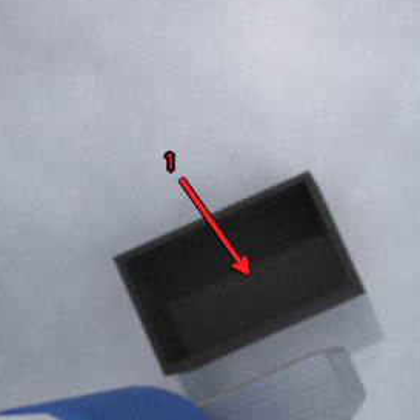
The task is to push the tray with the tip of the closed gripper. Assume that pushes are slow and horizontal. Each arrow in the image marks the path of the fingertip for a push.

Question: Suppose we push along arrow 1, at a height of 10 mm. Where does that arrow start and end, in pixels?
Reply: From [182, 180] to [246, 271]

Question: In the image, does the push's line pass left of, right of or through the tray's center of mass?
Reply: Through it

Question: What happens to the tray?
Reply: It slides along with almost no turn.
